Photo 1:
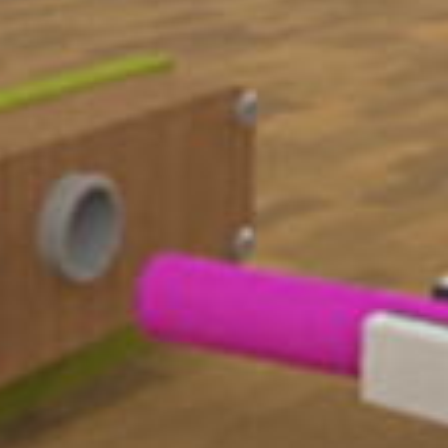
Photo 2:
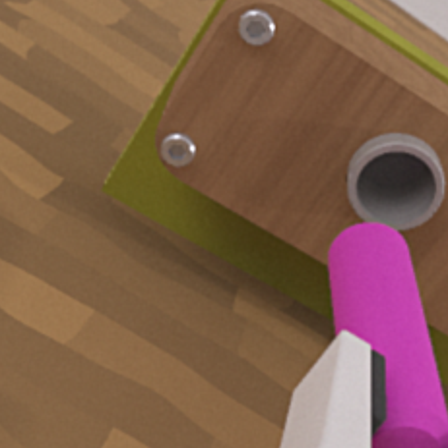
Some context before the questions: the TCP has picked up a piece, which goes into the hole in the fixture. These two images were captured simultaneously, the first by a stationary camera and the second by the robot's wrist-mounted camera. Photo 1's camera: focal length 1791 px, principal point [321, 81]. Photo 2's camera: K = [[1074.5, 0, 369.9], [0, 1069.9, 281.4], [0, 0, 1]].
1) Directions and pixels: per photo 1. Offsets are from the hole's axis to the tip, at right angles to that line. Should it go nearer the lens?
Yes
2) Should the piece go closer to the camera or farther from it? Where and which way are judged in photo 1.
Closer
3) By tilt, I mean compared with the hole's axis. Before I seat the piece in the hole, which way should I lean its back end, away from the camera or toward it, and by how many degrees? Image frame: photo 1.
Toward the camera, by 4 degrees.
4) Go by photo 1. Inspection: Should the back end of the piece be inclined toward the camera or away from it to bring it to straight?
The back end should be inclined 4° toward the camera.
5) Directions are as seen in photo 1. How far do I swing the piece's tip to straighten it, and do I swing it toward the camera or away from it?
4°, away from the camera
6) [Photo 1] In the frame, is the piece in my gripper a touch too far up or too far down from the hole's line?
down
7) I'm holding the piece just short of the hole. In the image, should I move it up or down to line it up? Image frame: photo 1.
up
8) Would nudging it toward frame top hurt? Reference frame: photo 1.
No
